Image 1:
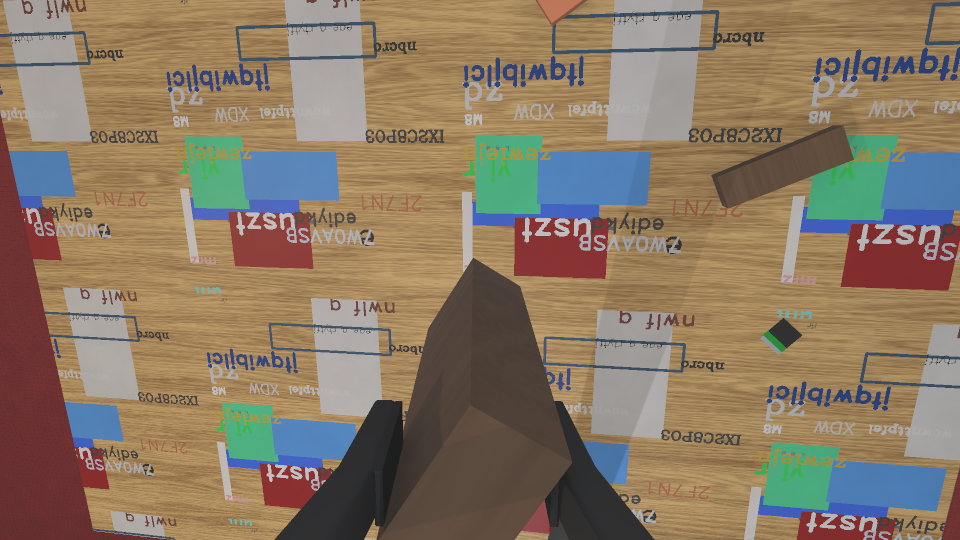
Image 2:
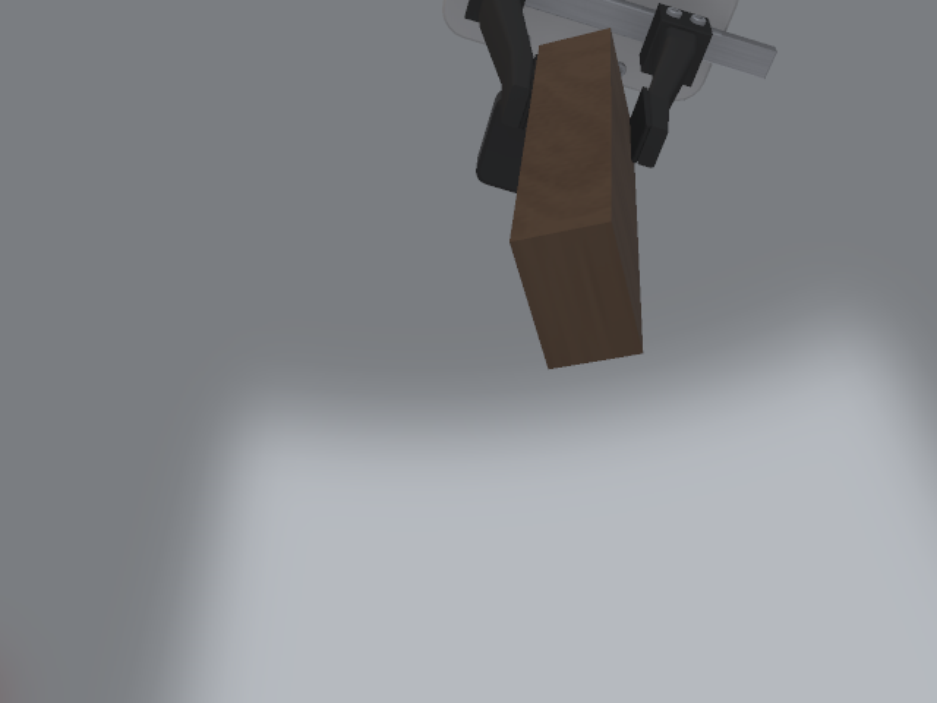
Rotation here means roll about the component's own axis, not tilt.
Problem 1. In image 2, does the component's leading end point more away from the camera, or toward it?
Toward
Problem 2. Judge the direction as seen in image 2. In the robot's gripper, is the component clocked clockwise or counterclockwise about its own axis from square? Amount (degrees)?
Counterclockwise, 31°
